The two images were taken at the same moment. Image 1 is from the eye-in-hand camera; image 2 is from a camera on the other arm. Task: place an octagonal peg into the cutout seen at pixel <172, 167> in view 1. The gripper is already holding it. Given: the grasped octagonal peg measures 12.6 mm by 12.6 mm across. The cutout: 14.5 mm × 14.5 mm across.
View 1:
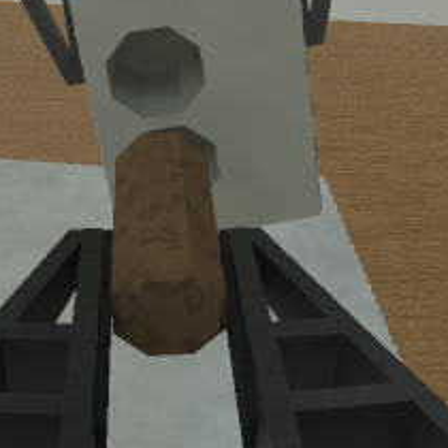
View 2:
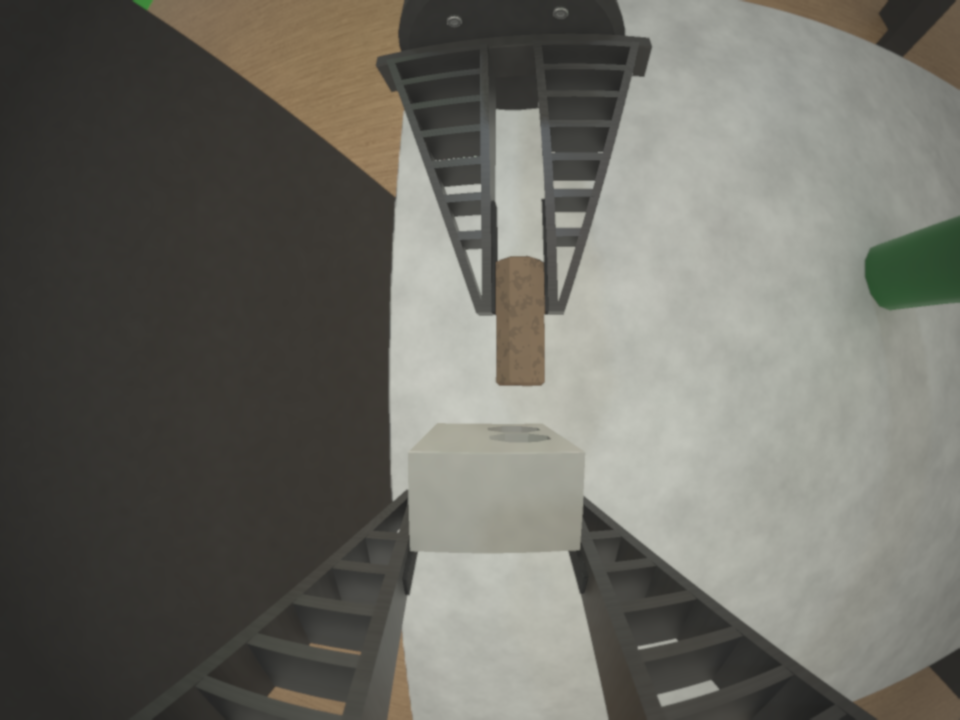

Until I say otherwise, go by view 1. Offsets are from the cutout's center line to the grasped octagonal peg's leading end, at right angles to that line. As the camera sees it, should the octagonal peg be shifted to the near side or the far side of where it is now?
the far side

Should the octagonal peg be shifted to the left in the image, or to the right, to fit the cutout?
It should be shifted to the right.

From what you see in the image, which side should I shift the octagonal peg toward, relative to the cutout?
The right

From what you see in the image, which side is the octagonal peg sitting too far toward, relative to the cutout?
The left
